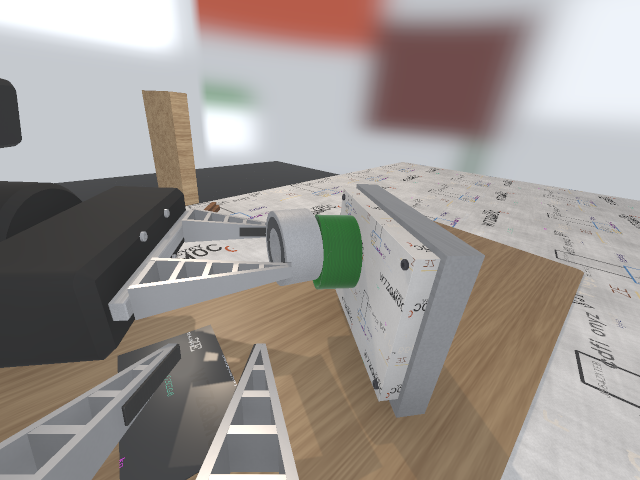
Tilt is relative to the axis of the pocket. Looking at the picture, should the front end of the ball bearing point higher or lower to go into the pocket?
lower
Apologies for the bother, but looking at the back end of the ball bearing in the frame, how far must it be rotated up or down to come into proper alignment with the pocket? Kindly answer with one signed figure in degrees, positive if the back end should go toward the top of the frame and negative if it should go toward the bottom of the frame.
+7.2°
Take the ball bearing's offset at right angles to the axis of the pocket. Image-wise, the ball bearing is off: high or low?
High
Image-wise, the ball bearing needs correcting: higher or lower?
Lower
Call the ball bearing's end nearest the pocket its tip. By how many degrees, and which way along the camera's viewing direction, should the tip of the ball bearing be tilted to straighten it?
12.5° toward the camera
